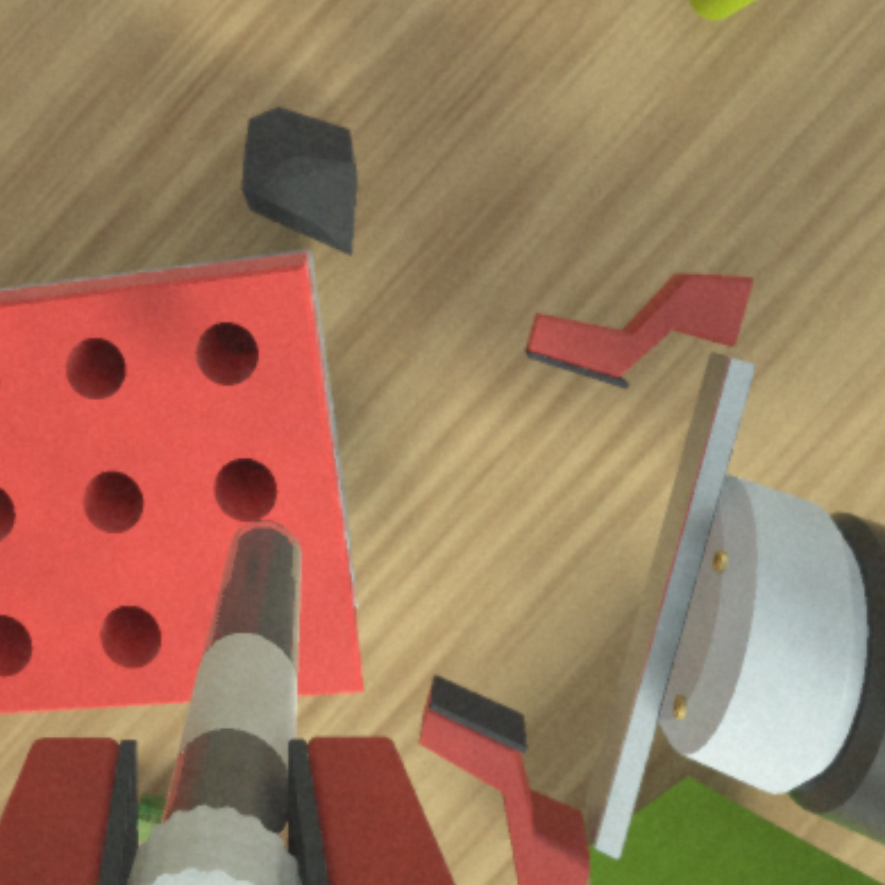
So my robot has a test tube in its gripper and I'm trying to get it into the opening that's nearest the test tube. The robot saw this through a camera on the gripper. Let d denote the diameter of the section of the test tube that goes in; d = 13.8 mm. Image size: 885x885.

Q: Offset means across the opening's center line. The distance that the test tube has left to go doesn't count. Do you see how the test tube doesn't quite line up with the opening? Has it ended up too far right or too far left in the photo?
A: It's ended up too far right.

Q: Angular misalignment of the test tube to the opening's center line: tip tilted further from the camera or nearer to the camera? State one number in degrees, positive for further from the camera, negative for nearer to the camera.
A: 0.0

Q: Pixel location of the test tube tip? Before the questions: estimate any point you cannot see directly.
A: [265, 554]

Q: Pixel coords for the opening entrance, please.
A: [245, 490]

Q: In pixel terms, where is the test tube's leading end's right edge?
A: [297, 562]

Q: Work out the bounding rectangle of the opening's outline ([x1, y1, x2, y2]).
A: [213, 458, 277, 522]

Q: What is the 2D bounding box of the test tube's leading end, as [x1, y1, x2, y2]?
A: [232, 521, 298, 587]

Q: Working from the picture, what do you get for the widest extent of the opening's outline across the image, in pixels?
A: 65

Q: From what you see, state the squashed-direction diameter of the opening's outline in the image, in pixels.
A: 62

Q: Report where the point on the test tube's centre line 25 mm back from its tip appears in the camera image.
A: [255, 624]

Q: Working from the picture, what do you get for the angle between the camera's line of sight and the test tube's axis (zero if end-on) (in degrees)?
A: 24.0

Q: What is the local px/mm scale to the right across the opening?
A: 4.4

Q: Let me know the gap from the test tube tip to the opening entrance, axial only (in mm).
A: 32

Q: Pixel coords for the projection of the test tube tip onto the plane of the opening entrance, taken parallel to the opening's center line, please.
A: [273, 492]

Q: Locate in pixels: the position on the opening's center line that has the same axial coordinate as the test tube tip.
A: [231, 550]
